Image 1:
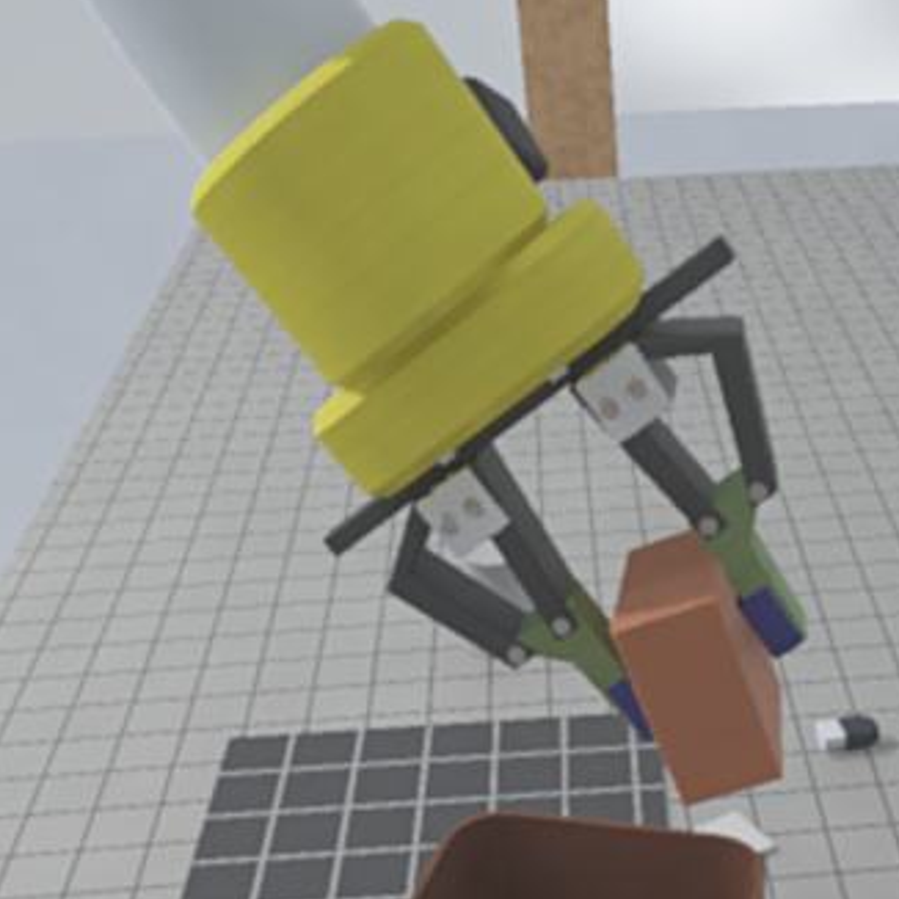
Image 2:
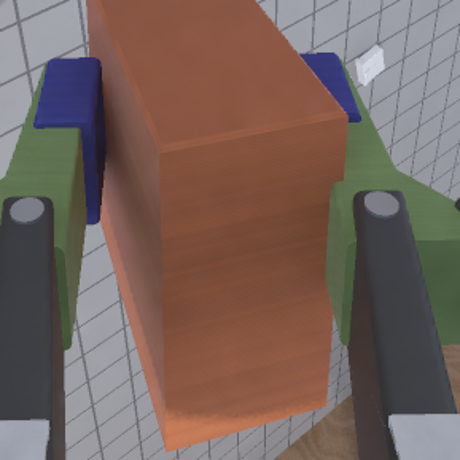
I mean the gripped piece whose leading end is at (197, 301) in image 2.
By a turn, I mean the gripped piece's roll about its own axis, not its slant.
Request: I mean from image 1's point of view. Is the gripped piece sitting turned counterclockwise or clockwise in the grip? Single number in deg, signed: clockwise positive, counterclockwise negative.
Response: 16
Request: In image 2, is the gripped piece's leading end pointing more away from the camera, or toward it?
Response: away
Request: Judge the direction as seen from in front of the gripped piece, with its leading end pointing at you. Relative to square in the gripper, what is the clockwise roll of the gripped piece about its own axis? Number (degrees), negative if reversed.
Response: 16
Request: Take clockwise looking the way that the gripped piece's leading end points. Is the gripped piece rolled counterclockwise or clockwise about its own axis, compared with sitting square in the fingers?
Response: counterclockwise
